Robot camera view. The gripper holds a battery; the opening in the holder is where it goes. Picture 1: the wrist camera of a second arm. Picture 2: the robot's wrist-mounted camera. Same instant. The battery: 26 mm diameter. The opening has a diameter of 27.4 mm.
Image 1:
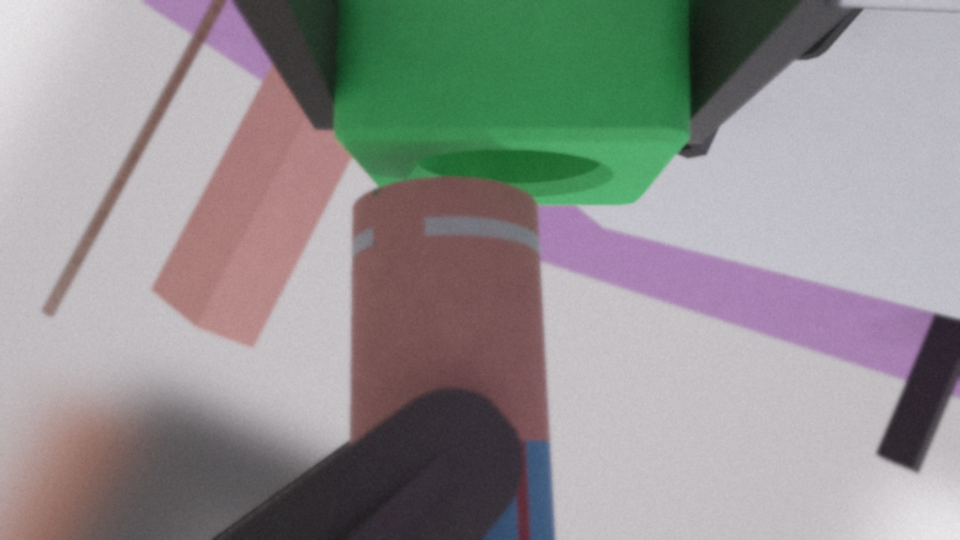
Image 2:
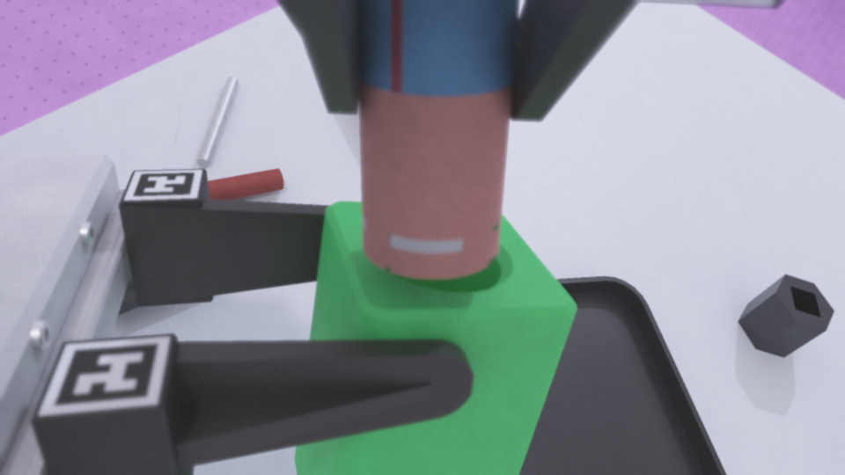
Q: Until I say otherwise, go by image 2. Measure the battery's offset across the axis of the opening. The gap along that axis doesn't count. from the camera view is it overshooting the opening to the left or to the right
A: to the left

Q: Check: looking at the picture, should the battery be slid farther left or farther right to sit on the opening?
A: Farther right

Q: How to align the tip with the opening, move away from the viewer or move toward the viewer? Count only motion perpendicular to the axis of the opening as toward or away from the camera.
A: away

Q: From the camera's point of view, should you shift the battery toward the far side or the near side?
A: The far side
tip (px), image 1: x=445, y=208
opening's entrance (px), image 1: x=507, y=176
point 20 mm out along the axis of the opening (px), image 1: x=506, y=310
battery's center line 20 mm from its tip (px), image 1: x=448, y=349
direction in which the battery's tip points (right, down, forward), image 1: [-0.04, -0.97, 0.25]
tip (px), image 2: x=430, y=246
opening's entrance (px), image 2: x=439, y=250
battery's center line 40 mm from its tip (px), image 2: x=437, y=29
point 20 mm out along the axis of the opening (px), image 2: x=459, y=162
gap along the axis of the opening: 6.0 mm
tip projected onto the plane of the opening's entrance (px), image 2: x=425, y=272
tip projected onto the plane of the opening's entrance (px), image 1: x=446, y=167

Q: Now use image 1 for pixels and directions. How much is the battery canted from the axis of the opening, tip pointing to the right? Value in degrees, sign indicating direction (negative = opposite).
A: -3

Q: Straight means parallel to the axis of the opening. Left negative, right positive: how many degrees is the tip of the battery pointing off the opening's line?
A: -3°

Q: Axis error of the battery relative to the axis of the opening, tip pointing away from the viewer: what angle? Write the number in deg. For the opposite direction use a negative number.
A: +9

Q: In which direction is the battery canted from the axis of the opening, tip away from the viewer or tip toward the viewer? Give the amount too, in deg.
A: away, 9 degrees
